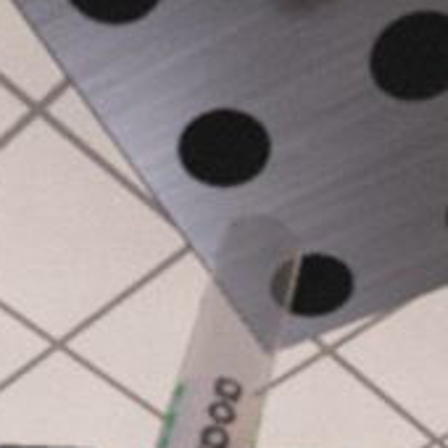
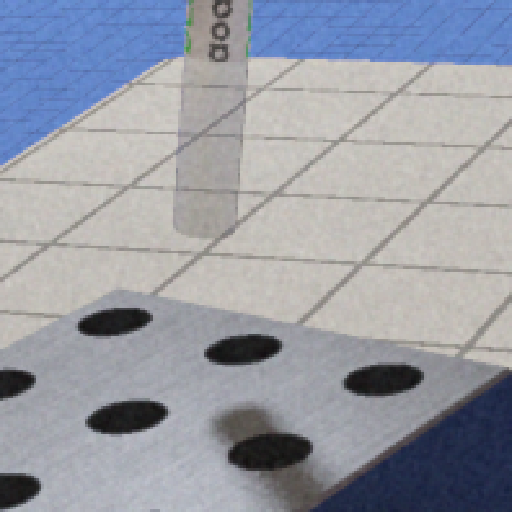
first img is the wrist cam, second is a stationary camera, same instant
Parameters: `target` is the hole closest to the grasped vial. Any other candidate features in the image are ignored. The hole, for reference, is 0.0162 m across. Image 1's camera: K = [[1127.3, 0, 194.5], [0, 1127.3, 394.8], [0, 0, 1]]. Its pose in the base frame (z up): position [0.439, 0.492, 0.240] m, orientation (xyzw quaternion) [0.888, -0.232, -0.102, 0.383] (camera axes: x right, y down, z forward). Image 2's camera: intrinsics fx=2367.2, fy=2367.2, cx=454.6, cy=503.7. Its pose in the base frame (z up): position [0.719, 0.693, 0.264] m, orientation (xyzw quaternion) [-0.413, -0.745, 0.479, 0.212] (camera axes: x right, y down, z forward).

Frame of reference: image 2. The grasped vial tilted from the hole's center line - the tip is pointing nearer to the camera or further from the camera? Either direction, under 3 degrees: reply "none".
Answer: nearer
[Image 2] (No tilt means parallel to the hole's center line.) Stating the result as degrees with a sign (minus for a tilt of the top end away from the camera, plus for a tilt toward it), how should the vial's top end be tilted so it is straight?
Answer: +4°
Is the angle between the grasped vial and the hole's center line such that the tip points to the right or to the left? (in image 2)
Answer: left
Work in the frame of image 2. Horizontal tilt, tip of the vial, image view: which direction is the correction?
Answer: Right
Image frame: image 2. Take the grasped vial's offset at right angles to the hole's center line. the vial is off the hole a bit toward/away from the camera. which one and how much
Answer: toward, 3 mm
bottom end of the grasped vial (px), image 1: (261, 244)
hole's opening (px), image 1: (224, 149)
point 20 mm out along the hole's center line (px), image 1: (226, 222)
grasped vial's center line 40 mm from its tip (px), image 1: (208, 437)
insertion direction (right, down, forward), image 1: [0.00, -0.73, 0.69]
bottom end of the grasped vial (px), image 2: (204, 231)
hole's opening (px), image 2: (243, 349)
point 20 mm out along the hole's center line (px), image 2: (231, 257)
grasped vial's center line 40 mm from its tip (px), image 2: (218, 28)
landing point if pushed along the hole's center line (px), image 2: (221, 358)
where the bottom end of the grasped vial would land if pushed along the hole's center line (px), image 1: (255, 142)
